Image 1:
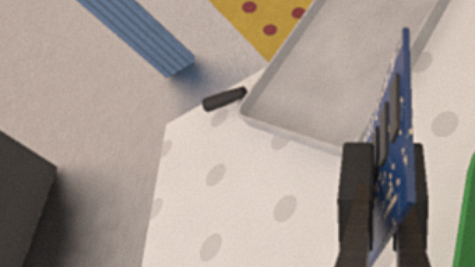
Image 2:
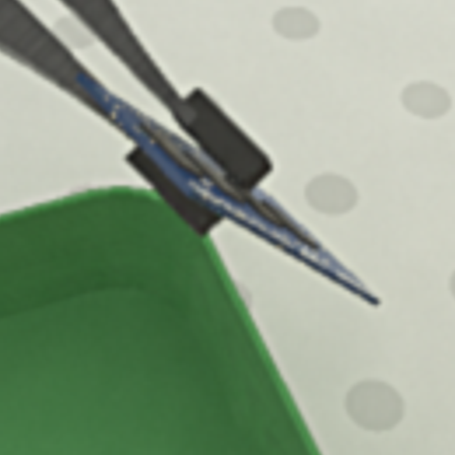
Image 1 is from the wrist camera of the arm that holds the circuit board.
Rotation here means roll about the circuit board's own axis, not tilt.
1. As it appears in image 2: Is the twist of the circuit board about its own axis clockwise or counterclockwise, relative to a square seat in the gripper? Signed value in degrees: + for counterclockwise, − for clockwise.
10
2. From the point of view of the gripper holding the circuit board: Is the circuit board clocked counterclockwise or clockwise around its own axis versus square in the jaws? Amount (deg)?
Clockwise, 10°
